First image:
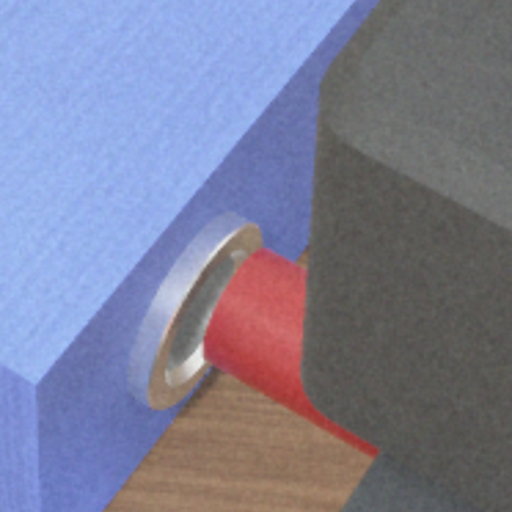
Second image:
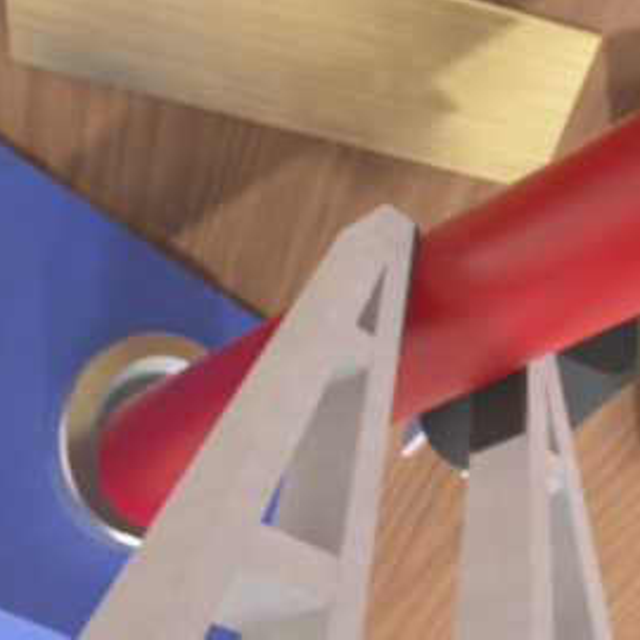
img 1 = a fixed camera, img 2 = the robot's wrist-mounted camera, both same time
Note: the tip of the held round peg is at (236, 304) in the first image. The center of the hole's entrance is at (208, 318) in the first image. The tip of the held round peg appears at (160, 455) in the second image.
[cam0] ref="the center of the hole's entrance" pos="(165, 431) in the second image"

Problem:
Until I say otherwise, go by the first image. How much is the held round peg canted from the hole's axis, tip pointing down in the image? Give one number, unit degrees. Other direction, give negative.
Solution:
0.0

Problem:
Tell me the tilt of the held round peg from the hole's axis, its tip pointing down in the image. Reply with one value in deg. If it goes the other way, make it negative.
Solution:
0.0

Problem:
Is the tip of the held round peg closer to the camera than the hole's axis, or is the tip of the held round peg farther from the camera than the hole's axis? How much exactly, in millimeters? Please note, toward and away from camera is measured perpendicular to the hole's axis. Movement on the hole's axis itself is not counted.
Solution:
4.3 mm closer

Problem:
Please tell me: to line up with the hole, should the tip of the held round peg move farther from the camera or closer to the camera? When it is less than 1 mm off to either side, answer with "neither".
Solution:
farther

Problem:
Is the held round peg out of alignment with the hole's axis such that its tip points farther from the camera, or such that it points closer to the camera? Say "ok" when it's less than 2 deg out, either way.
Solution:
ok

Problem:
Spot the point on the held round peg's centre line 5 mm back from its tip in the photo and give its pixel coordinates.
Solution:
(266, 321)

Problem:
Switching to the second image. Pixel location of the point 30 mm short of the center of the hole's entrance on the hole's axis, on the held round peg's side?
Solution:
(299, 360)

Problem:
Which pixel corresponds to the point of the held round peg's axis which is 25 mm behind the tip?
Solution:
(276, 396)

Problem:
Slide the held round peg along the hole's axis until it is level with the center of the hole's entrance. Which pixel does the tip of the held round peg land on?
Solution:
(143, 464)

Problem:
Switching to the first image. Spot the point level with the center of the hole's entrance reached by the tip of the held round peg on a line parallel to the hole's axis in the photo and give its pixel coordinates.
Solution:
(213, 291)
